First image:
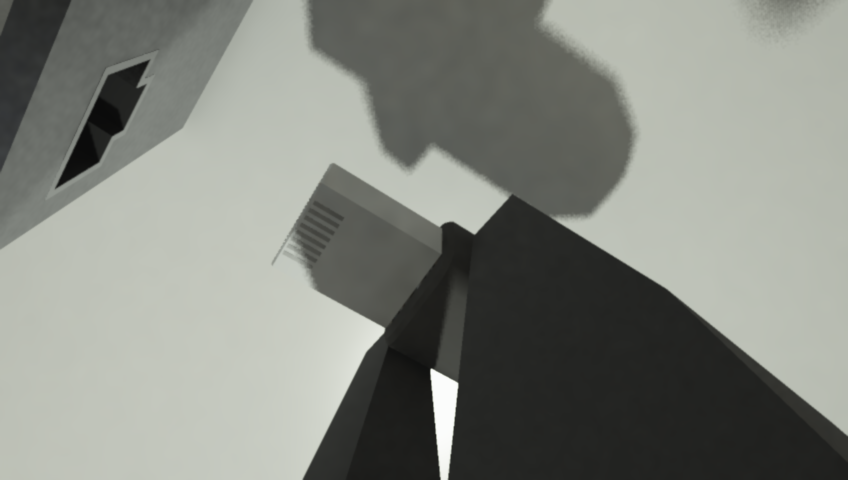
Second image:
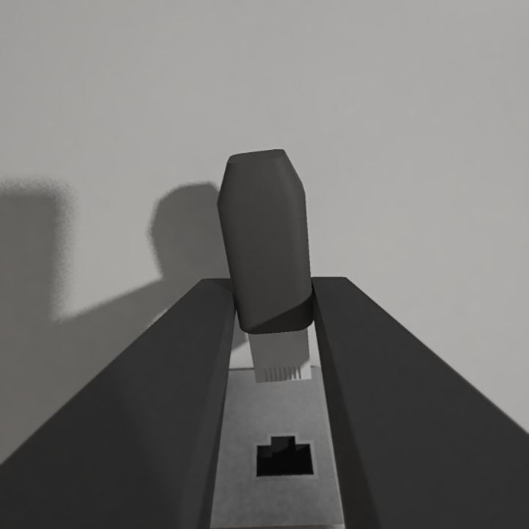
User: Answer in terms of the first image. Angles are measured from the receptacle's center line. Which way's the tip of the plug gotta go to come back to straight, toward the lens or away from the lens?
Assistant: Toward
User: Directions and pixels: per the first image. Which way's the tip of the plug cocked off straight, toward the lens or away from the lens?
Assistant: Away
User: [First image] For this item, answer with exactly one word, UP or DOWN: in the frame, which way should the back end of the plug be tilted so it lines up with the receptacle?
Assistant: DOWN
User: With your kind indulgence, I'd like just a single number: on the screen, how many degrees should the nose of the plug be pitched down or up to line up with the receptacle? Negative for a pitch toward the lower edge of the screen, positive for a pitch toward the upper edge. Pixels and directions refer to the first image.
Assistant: +3°
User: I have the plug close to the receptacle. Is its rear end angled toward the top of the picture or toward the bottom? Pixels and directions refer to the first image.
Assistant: Top
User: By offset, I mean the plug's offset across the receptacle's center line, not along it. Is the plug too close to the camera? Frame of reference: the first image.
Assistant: No.
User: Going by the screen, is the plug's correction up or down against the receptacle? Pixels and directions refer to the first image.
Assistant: The correction is down on the screen.
